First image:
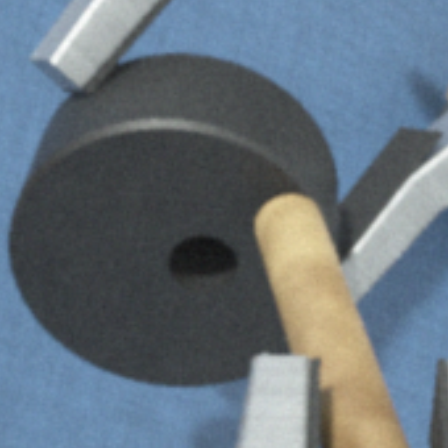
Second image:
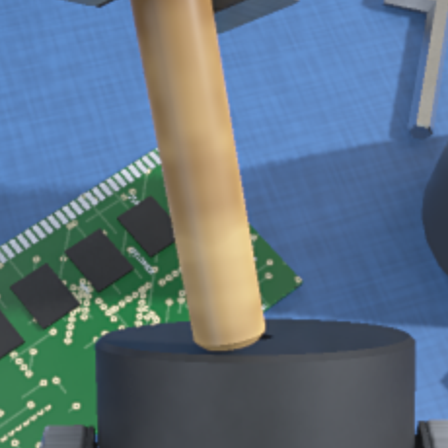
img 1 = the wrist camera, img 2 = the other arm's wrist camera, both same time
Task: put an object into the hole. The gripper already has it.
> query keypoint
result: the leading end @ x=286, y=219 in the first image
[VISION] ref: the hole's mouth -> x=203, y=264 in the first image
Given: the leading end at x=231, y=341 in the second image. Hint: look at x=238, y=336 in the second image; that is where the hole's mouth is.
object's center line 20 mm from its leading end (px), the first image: x=323, y=326
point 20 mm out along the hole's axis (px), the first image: x=186, y=373
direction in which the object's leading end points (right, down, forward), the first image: [-0.24, -0.57, 0.79]
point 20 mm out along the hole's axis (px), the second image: x=237, y=170
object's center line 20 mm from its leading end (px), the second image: x=198, y=156
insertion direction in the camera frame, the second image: [0.01, 0.99, 0.13]
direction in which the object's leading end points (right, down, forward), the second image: [0.17, 0.94, 0.29]
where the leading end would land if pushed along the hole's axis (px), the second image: x=231, y=350
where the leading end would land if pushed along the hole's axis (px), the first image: x=287, y=214
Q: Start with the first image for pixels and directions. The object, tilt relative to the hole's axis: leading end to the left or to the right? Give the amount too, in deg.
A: 13° left
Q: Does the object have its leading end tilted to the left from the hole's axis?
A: yes
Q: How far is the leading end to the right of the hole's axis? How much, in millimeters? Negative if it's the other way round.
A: 9
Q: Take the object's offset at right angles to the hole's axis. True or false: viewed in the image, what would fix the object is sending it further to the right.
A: False
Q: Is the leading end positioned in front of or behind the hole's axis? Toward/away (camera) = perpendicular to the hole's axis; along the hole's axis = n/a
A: in front
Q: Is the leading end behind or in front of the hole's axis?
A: in front
